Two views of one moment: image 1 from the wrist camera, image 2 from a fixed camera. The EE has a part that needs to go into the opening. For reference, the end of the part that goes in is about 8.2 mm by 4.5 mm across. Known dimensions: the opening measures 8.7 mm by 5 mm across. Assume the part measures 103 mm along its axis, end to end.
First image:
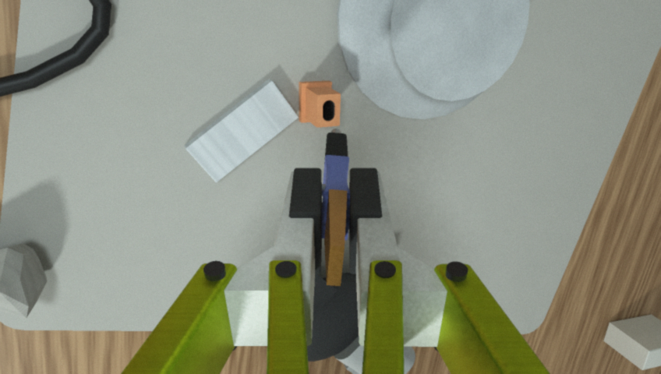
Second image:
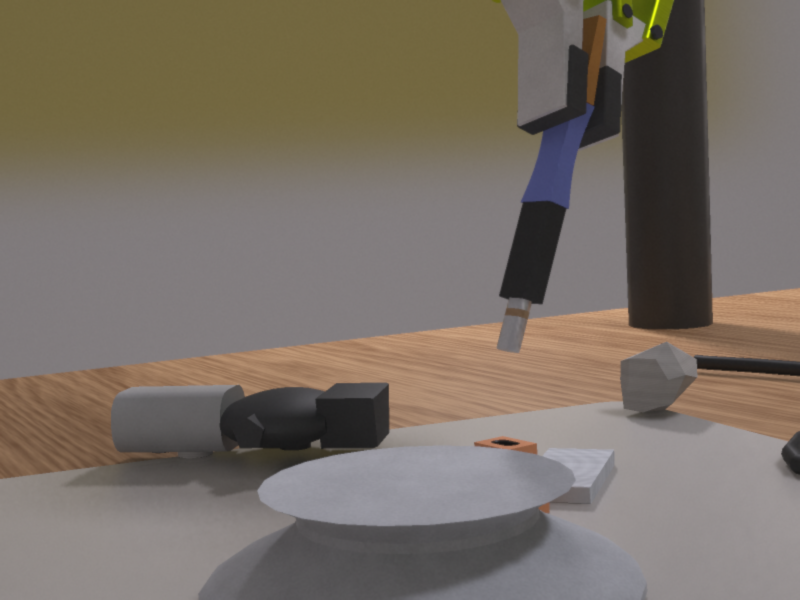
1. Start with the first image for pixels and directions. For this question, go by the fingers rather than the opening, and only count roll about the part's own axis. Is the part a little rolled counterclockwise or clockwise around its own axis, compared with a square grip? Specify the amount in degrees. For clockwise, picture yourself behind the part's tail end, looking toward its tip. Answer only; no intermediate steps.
clockwise, 5°
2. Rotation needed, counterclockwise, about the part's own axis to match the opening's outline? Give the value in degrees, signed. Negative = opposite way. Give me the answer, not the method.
3
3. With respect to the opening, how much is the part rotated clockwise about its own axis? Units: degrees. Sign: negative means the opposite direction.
3
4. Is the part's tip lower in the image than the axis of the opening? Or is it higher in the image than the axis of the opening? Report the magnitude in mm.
lower, 4.6 mm
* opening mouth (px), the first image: (328, 110)
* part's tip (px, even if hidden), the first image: (335, 138)
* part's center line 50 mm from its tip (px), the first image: (335, 182)
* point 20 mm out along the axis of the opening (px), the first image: (345, 122)
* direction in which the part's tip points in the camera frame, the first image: [0.01, -0.36, 0.93]
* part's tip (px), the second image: (507, 350)
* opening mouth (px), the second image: (505, 442)
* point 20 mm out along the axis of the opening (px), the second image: (502, 372)
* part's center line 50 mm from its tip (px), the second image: (549, 186)
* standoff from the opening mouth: 25.2 mm
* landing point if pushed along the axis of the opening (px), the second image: (511, 436)
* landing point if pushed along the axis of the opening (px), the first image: (314, 122)
